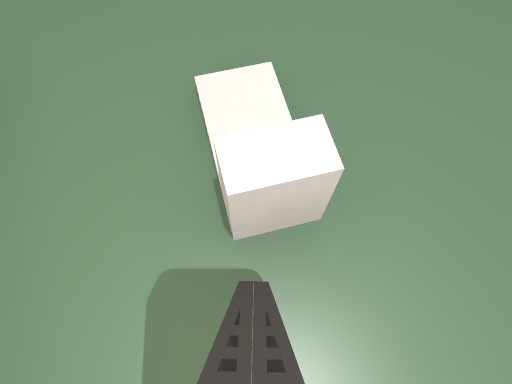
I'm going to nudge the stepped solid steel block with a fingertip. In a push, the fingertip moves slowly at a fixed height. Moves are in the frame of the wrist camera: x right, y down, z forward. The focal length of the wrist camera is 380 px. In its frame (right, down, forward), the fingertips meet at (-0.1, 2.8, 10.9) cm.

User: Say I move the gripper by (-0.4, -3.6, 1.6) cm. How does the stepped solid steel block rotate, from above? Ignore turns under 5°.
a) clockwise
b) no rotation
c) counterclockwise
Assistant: a
